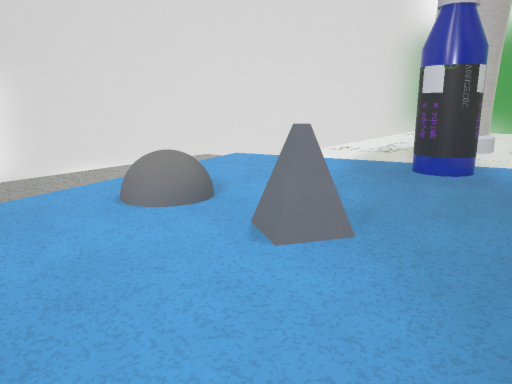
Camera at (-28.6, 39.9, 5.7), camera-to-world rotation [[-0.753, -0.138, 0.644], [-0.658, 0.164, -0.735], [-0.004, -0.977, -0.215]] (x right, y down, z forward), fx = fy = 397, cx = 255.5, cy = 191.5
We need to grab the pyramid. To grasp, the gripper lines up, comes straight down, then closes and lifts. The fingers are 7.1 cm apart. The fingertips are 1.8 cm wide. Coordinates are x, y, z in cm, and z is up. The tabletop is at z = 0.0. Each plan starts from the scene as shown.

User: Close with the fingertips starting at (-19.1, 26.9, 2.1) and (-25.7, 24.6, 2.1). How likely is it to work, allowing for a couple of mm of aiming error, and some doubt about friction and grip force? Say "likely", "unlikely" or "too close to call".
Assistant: unlikely

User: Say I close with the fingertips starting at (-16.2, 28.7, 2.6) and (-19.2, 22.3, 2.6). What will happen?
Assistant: It's held firmly, and lifts cleanly.
